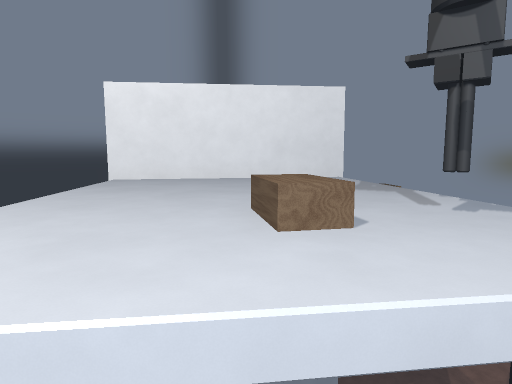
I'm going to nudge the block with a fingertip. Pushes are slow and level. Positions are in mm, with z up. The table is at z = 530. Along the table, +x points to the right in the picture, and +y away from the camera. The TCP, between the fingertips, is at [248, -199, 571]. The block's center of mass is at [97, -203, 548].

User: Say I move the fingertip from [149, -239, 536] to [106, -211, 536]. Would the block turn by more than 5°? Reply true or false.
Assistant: true
